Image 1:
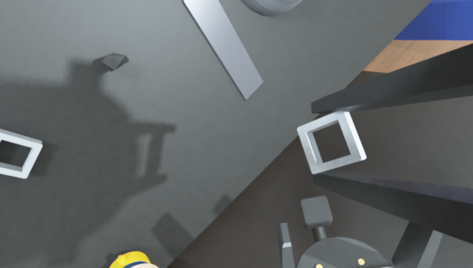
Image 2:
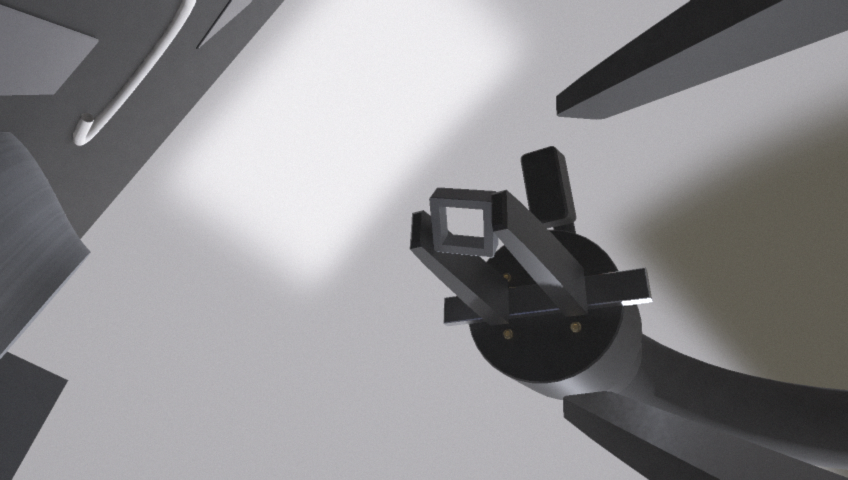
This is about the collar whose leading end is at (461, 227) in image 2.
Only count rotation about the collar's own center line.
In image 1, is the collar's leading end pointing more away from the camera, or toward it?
Away
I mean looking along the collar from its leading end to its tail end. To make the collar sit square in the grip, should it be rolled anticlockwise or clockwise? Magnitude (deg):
18.7 degrees anticlockwise
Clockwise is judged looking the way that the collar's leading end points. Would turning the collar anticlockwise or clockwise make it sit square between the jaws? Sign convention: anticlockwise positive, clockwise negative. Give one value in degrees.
-18.7
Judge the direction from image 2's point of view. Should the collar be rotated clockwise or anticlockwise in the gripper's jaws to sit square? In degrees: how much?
18.7 degrees anticlockwise
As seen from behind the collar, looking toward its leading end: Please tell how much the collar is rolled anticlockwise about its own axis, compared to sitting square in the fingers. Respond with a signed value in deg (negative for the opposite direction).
+18.7
